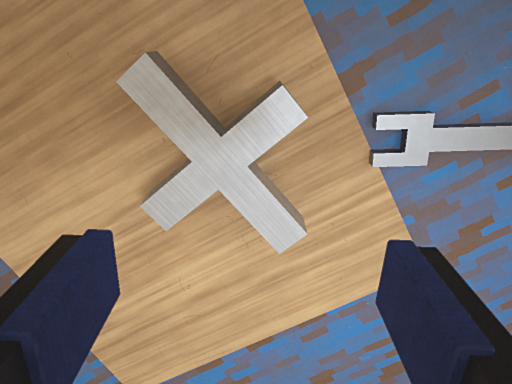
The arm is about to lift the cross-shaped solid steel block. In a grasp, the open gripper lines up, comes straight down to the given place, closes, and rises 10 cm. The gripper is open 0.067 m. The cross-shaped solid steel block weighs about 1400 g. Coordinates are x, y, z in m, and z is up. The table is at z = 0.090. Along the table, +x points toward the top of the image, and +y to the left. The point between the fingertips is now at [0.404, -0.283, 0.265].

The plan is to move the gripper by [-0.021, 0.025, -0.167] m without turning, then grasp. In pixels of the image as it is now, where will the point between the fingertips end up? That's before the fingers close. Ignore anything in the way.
[218, 154]

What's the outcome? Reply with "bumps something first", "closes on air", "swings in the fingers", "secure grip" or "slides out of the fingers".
secure grip

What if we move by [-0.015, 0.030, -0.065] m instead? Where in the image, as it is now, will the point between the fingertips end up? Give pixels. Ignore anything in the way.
[183, 211]

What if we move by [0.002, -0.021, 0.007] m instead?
[340, 279]

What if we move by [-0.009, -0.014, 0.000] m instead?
[301, 296]

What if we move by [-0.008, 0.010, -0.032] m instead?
[221, 232]

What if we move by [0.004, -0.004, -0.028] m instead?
[264, 206]

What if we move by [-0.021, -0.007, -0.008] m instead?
[273, 312]

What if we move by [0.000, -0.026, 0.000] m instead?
[352, 268]

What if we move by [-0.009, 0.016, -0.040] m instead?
[208, 226]
